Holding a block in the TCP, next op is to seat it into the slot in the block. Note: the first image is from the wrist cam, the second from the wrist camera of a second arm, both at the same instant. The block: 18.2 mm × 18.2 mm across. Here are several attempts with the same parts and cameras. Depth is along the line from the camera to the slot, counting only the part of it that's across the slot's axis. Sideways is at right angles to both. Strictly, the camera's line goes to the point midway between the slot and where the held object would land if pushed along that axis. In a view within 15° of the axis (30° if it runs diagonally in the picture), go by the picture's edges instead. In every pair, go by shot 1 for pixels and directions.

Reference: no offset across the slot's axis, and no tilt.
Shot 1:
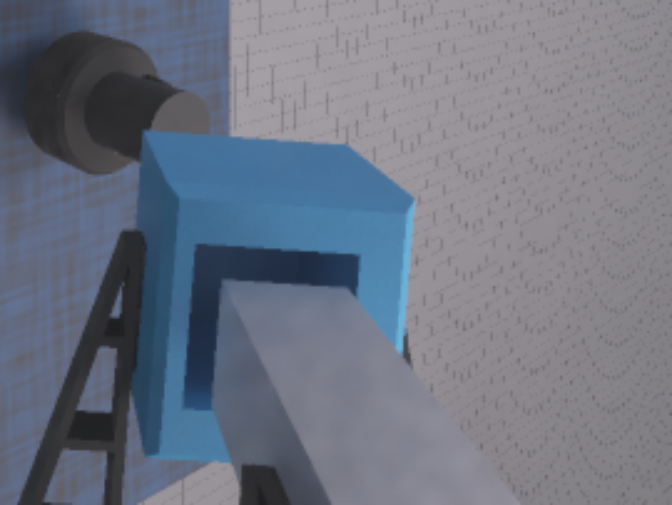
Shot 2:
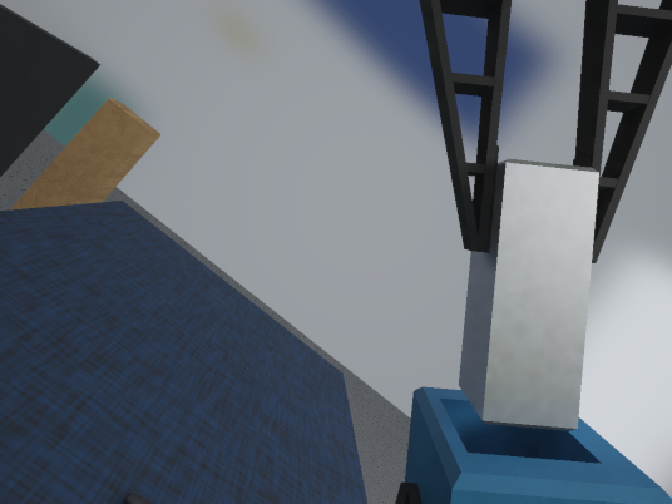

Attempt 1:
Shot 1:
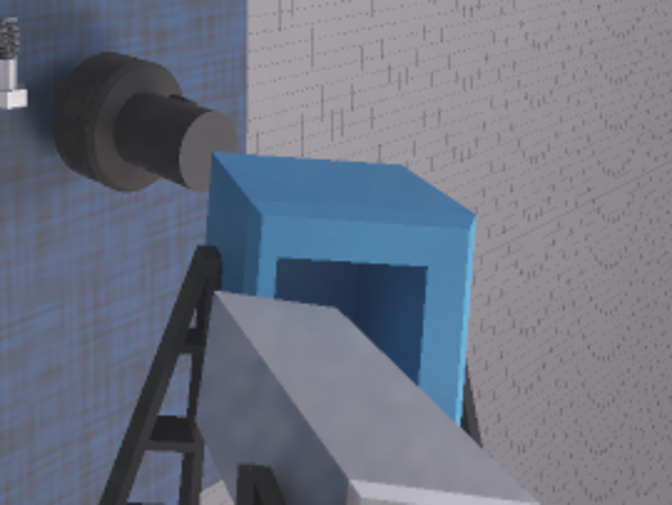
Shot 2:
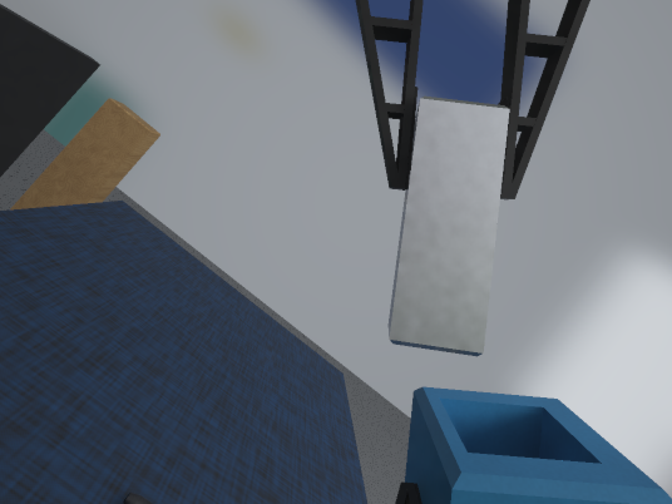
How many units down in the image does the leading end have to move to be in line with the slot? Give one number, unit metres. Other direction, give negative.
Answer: 0.0041

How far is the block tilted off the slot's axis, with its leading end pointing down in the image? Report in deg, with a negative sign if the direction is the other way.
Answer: 4

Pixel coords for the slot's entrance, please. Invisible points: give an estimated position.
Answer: (346,338)

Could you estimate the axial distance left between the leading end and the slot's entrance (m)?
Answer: 0.0151

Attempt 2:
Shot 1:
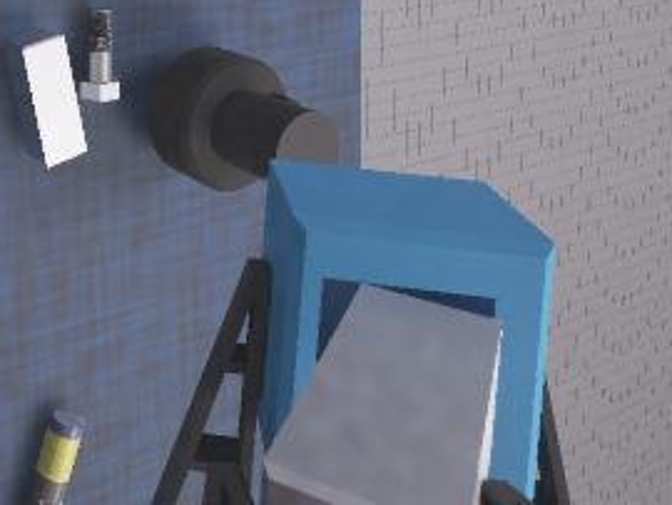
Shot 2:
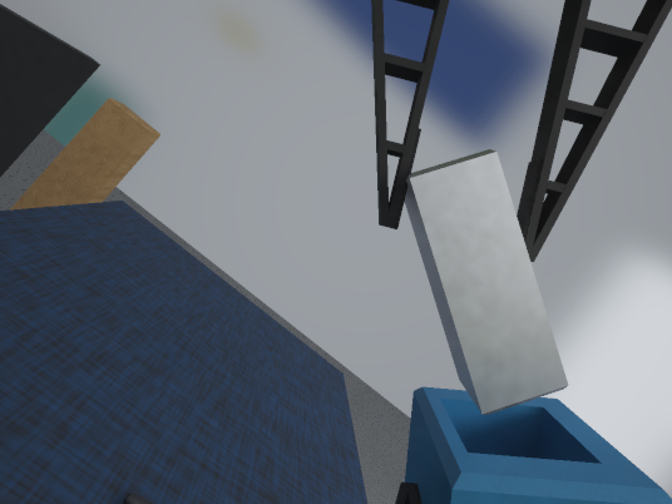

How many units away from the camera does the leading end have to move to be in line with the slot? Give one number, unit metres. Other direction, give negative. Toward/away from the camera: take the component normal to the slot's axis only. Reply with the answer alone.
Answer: 0.0034

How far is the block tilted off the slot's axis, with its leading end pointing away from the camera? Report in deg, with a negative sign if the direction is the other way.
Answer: 12

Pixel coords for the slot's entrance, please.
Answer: (401,370)

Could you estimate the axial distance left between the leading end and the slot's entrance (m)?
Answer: 0.0067

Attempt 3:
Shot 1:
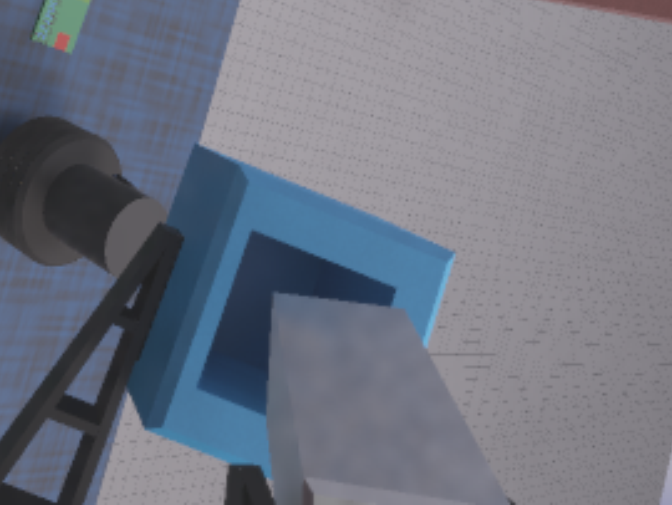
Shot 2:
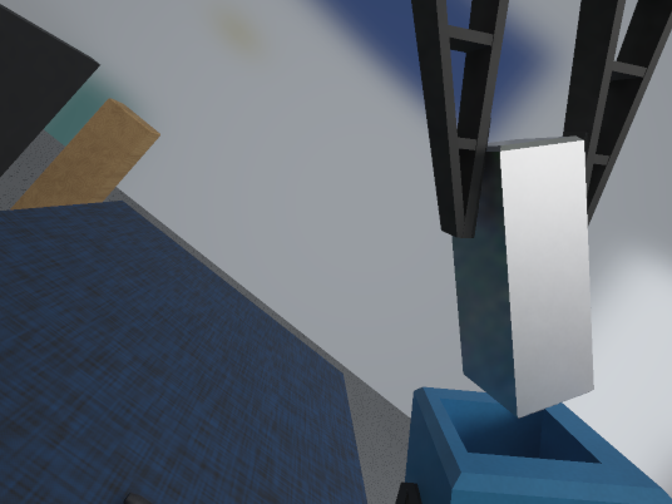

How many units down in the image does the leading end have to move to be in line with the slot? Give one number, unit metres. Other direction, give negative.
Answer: -0.0008

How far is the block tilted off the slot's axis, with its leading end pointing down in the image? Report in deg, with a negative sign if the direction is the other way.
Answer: -4

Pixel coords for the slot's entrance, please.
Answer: (298,337)

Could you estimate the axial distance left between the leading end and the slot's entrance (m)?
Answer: 0.0086

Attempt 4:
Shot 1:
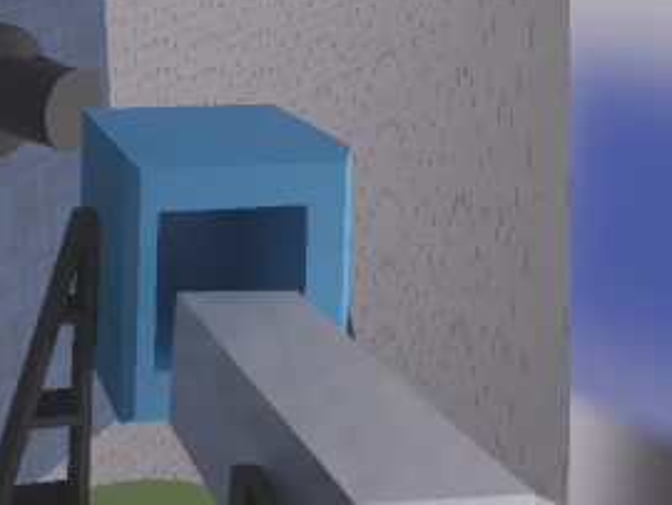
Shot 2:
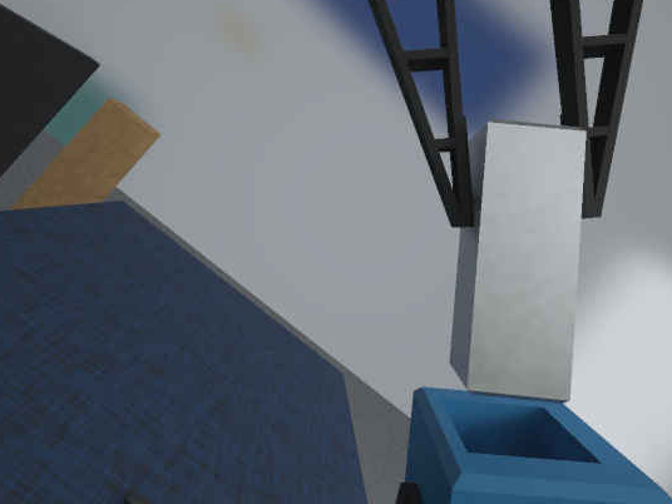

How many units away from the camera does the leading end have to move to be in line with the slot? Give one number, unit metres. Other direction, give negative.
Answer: -0.0010

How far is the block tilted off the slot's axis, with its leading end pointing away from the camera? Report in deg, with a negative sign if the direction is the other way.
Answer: 2

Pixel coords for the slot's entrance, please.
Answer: (232,287)

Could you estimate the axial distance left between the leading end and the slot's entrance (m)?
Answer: 0.0100

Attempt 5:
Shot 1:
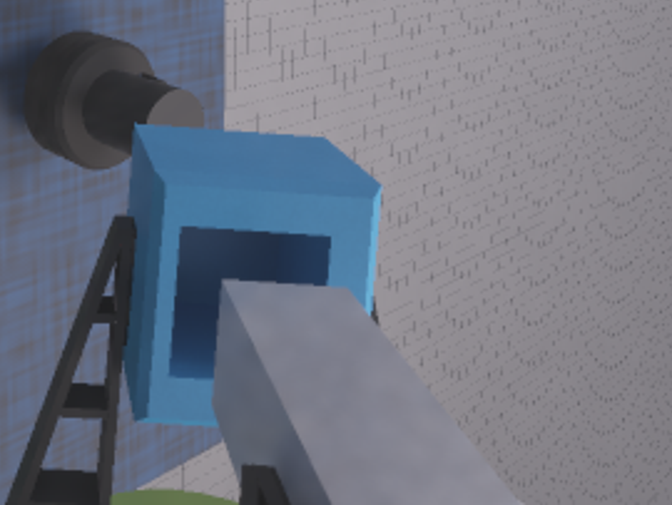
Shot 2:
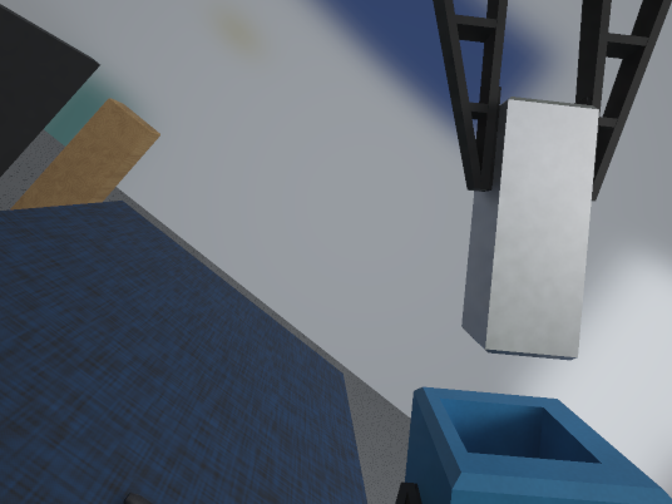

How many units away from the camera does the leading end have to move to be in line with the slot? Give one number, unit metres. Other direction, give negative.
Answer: 0.0017

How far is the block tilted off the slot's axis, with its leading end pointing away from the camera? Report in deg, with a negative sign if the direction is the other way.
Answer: 0

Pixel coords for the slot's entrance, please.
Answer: (250,306)

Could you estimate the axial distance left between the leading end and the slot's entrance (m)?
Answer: 0.0162
